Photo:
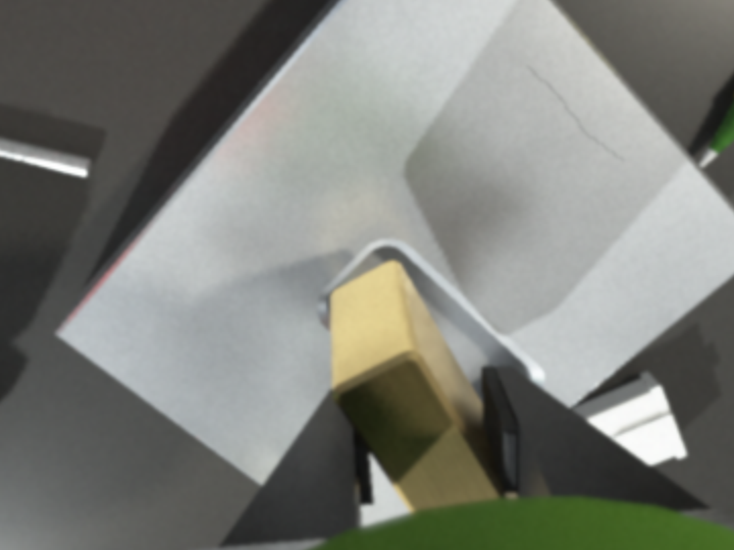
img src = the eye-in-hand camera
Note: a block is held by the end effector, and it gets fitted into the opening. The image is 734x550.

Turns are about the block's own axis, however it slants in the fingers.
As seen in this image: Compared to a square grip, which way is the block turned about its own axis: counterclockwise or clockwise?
counterclockwise

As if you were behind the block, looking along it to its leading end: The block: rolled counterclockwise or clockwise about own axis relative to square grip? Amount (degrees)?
24 degrees counterclockwise

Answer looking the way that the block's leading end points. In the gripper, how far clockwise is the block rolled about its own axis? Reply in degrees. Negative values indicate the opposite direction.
-24
